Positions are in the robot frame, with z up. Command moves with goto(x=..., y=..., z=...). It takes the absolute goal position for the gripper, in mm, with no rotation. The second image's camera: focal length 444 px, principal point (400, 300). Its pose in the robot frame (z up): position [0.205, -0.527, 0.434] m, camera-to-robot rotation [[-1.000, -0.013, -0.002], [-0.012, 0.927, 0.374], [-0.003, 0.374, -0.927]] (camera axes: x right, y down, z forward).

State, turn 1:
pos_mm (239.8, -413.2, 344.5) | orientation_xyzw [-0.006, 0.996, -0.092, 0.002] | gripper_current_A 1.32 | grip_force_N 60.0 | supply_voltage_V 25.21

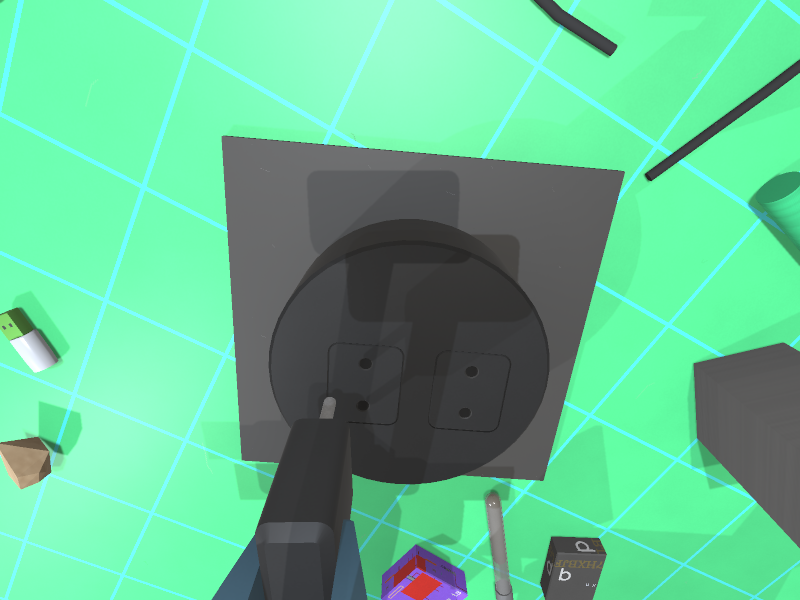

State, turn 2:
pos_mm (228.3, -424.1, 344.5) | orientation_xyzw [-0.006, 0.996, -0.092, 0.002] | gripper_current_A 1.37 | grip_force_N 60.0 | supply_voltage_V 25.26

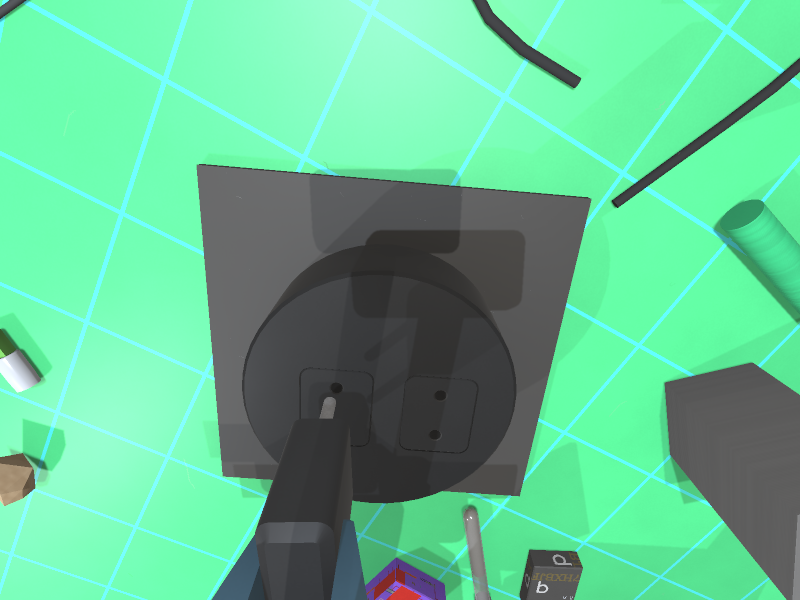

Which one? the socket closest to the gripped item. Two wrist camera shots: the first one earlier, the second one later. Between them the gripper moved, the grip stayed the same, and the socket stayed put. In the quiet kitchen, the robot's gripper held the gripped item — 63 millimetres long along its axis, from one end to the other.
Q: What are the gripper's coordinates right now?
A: (228.3, -424.1, 344.5)

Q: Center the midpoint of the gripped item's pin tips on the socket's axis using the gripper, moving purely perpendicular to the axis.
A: goto(x=228.6, y=-421.5, z=344.5)

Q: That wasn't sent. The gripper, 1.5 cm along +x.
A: goto(x=243.3, y=-424.1, z=344.5)
